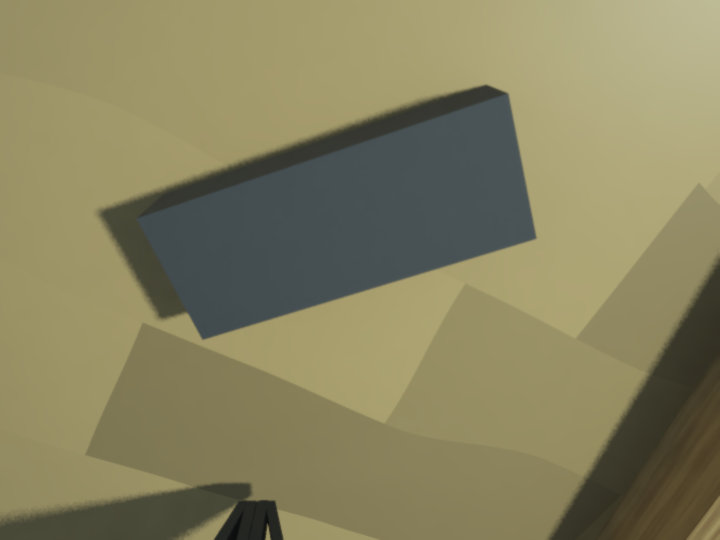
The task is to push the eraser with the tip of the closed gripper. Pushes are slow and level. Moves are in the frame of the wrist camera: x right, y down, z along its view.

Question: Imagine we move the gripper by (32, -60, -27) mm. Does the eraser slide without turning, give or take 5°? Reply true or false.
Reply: false
